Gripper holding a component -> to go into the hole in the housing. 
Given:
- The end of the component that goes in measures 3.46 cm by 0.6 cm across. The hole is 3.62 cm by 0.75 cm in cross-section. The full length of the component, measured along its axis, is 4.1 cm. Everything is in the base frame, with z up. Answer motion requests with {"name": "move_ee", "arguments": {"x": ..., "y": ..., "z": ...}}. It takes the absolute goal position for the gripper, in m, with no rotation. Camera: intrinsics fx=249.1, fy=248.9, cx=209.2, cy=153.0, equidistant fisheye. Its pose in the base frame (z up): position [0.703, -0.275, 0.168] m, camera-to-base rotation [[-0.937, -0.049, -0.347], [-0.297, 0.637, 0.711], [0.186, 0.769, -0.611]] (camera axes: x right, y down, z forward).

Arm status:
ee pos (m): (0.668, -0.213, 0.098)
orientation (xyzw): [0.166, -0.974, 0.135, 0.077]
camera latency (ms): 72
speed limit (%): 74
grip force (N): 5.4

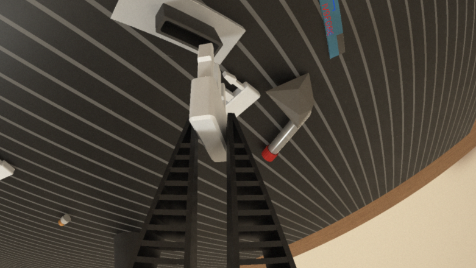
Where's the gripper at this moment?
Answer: (0.668, -0.213, 0.098)
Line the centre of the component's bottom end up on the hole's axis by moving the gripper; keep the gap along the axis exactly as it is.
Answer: {"name": "move_ee", "arguments": {"x": 0.675, "y": -0.213, "z": 0.098}}
